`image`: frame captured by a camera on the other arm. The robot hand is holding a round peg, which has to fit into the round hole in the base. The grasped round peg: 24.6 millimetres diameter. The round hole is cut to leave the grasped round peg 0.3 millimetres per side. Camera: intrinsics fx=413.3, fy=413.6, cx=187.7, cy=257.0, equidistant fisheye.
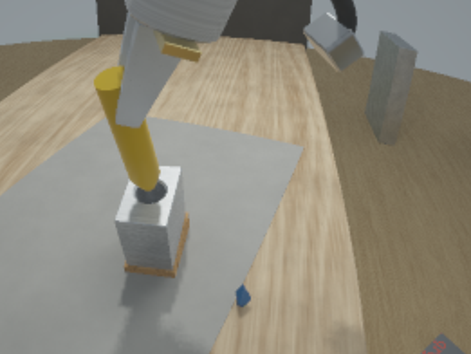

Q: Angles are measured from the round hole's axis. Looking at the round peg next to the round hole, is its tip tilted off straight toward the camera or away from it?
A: Its tip is tilted off away from the camera.

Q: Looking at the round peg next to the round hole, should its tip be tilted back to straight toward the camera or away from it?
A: Its tip should be tilted back toward the camera.

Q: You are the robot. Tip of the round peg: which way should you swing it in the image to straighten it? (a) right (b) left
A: b

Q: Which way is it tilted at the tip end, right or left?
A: right
